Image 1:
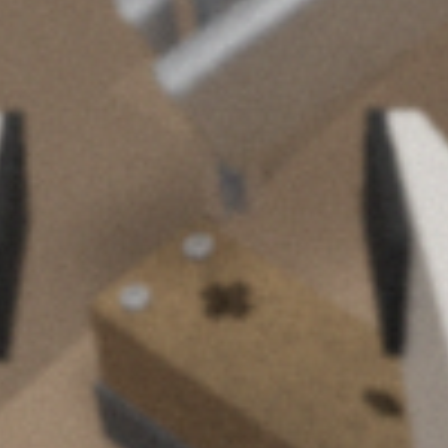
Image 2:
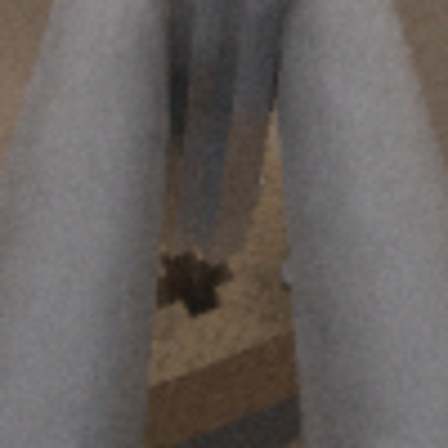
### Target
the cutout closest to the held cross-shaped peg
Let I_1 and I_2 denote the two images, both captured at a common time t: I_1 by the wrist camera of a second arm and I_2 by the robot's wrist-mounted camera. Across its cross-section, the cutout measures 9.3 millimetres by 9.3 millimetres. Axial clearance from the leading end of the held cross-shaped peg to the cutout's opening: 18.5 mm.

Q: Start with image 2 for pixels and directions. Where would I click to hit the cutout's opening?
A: (190, 281)
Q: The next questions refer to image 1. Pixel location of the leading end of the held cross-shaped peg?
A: (234, 202)
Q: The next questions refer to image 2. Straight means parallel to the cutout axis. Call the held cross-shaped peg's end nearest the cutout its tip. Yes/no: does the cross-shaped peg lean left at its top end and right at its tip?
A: no
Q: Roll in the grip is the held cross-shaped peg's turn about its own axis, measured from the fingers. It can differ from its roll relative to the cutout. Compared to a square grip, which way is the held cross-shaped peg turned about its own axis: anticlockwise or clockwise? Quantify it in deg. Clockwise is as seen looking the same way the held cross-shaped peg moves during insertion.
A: Anticlockwise, 30.9°
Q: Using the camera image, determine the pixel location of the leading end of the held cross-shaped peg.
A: (203, 227)
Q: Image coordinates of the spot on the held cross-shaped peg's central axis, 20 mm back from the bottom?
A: (217, 114)
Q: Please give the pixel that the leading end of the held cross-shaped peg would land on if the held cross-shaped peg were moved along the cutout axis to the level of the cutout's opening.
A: (208, 309)
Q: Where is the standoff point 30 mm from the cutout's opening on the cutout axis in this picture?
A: (180, 135)
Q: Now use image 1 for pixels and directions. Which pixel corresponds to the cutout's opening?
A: (226, 300)
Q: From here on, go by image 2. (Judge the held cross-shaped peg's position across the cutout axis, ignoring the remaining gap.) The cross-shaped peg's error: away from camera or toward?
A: Toward the camera.
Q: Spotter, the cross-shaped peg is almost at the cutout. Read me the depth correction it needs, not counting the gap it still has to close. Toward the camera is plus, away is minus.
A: -4 mm
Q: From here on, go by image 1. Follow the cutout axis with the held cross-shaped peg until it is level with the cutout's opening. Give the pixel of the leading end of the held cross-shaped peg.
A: (243, 285)
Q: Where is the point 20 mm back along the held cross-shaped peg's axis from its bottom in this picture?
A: (220, 97)
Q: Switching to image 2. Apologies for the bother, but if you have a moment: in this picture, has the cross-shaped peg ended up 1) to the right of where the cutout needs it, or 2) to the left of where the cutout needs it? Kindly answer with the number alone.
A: 1
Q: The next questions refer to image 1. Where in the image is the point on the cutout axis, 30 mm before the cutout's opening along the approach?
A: (210, 162)
